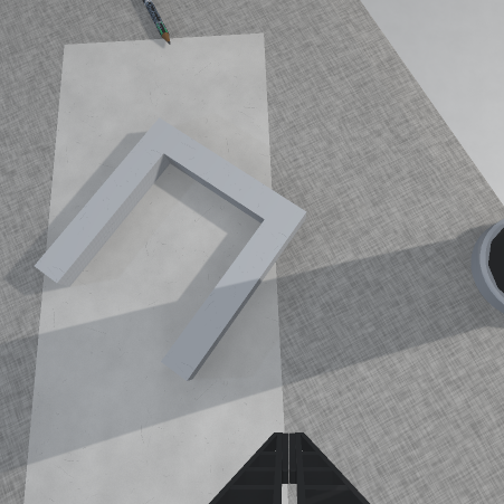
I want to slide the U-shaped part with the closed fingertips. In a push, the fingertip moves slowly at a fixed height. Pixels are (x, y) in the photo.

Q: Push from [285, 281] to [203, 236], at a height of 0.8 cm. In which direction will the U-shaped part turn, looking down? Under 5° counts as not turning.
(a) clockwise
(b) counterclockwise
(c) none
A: c

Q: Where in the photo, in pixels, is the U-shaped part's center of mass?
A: [187, 225]

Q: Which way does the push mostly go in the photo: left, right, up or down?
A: left
